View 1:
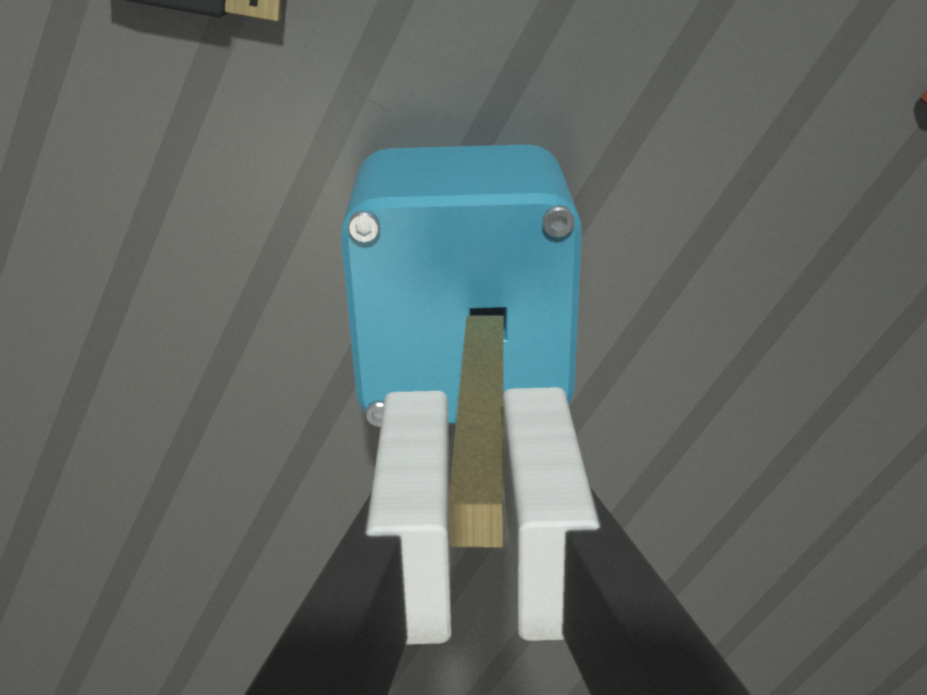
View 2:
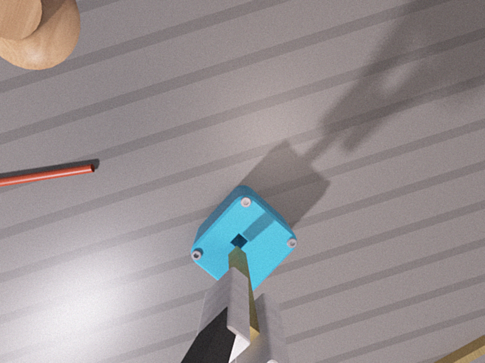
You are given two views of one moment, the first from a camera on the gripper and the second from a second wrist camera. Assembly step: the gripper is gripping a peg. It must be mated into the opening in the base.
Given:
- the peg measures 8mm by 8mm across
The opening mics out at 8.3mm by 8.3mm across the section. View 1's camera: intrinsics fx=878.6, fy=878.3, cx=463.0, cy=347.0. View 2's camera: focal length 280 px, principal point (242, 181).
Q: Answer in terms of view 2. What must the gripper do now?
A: Swing the peg's back end 4° towards the camera, pivoting on its leading end. Shift the peg 2.1 mm right and 3.4 mm towards the camera. Then slide it straight in.
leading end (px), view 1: (485, 332)
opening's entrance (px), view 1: (488, 325)
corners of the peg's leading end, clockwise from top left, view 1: (466, 315), (503, 315), (503, 349), (467, 349)
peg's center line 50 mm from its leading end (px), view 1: (478, 466)
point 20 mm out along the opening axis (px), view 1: (492, 369)
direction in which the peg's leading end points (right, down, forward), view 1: [0.04, -0.46, 0.89]
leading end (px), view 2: (237, 253)
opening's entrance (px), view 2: (239, 241)
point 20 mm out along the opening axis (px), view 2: (240, 254)
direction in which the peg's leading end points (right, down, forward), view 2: [-0.07, -0.24, 0.97]
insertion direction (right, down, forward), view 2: [-0.05, -0.17, 0.98]
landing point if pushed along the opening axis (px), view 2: (236, 246)
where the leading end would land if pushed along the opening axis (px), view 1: (483, 309)
